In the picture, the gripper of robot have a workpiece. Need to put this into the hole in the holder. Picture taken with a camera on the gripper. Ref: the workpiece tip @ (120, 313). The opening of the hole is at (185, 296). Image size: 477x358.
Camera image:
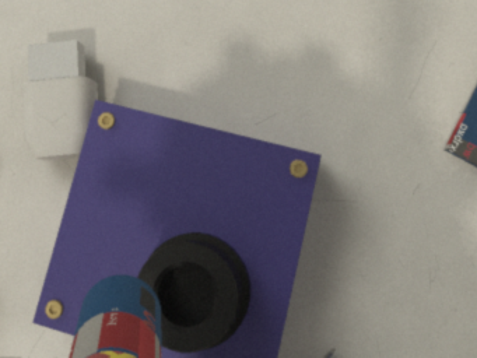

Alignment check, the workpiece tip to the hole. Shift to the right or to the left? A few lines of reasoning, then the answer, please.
Tip at (120, 313), hole at (185, 296)
Gap along the axis ≈ 61.9 mm
Pushed straight in, it lands at (176, 283)
Its miss has a component of 8.9 px to the left
Scale that way ≈ 3.86 px/mm
Offset = 8.9 / 3.86 = 2.3 mm
Answer: right

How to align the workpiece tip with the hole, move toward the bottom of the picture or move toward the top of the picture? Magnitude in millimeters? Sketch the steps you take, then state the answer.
Tip at (120, 313), hole at (185, 296)
Gap along the axis ≈ 61.9 mm
Pushed straight in, it lands at (176, 283)
Its miss has a component of 12.9 px toward the top of the picture
Scale that way ≈ 4.12 px/mm
Offset = 12.9 / 4.12 = 3.1 mm
Answer: 3.1 mm down

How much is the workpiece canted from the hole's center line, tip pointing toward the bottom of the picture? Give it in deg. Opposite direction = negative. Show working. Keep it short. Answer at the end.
Tip at (120, 313)
10 mm back along its center line: (118, 337)
If it were straight, that would be at (107, 320)
The difference has a component of 17.0 px toward the bottom of the picture
At about 6.45 px/mm, that's 17.0 / 6.45 = 2.6 mm
Its back end leans asin(2.6 / 10) = 15° that way, so its tip points toward the top of the picture
Answer: -15

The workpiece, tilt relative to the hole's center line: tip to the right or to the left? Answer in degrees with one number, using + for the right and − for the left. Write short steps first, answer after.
Tip at (120, 313)
10 mm back along its center line: (118, 337)
If it were straight, that would be at (107, 320)
The difference has a component of 10.6 px to the right
At about 5.88 px/mm, that's 10.6 / 5.88 = 1.8 mm
Its back end leans asin(1.8 / 10) = 10° that way, so its tip points to the left
Answer: -10
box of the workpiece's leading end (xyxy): [80, 273, 160, 353]
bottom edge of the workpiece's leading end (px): (120, 353)
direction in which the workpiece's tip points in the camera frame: [-0.04, -0.02, 1.00]
